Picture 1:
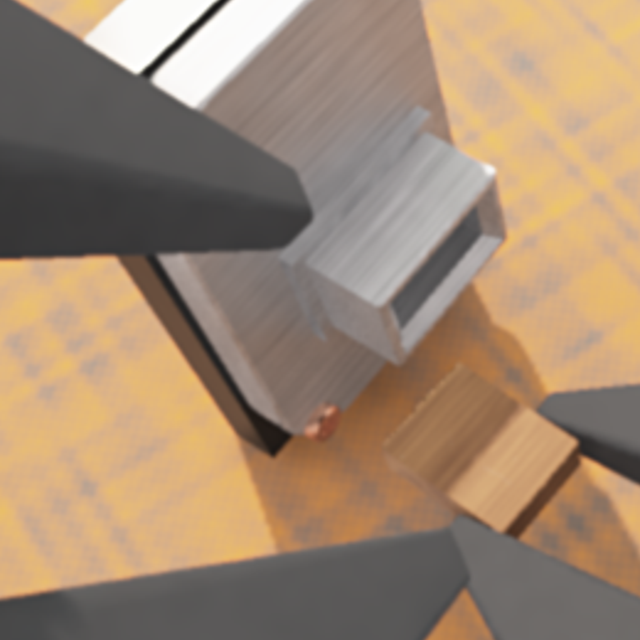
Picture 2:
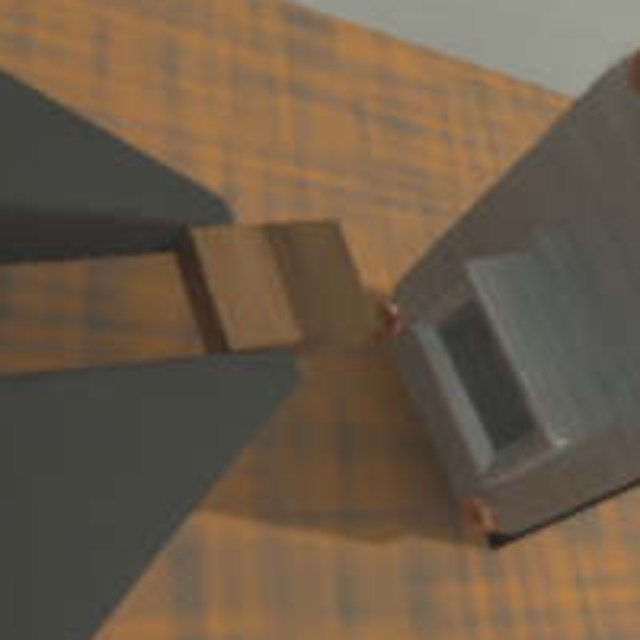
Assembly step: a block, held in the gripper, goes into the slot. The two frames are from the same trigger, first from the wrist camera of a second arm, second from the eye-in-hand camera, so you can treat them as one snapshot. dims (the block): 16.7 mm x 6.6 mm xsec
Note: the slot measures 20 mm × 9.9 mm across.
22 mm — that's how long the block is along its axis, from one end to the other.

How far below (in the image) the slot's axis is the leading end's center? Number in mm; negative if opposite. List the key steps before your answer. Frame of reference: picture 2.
Leading end at (348, 282), slot at (473, 378)
Gap along the axis ≈ 9.2 mm
Pushed straight in, it lands at (400, 273)
Its miss has a component of 118.5 px toward the top of the picture
Scale that way ≈ 7.1 px/mm
Offset = 118.5 / 7.1 = 16.7 mm
=> -16.7
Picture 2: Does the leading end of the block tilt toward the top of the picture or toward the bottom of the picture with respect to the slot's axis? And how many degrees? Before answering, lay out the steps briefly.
Leading end at (348, 282)
20 mm back along its center line: (213, 298)
If it were straight, that would be at (215, 306)
The difference has a component of 8.0 px toward the top of the picture
At about 8.1 px/mm, that's 8.0 / 8.1 = 1.0 mm
Its back end leans asin(1.0 / 20) = 3° that way, so its leading end points toward the bottom of the picture
=> Down, 3°
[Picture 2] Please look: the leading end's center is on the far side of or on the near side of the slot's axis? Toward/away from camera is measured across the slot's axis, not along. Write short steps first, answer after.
Picture 2: leading end at (348, 282), slot at (473, 378)
Picture 1: leading end at (423, 414), slot at (448, 270)
Let g be the gap along the axis, d the offset away from picture 2's camera, and s the offset downward in picture 2
s ≈ -16.7 mm
In picture 2 it looks 12.7 mm out along the axis: 0.76 g + 0.65 d + 0.06 s = 12.7
In picture 1 it looks 19.4 mm across the axis (down is positive): 0.66 d - 0.75 s = 19.4
Solving: g = 9.1 mm, d = 10.4 mm
=> Far side
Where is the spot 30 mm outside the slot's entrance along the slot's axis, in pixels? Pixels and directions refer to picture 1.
(619, 370)
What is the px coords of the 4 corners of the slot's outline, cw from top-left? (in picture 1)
(485, 202), (493, 241), (411, 337), (399, 302)
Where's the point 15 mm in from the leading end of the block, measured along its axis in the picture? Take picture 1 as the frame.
(505, 471)
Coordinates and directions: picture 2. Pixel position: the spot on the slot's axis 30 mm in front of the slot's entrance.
(281, 436)
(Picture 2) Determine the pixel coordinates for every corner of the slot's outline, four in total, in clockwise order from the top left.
(425, 329), (462, 297), (527, 431), (484, 457)
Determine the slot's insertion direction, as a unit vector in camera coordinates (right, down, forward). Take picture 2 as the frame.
[0.74, -0.17, 0.65]
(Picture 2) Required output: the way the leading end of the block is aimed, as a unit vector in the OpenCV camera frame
[0.76, -0.13, 0.63]
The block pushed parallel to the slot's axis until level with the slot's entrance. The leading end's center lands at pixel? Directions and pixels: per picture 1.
(371, 382)
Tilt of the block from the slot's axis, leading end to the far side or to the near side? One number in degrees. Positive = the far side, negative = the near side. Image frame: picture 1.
1
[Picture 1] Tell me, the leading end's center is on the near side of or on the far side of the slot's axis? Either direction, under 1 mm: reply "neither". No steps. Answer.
Near side
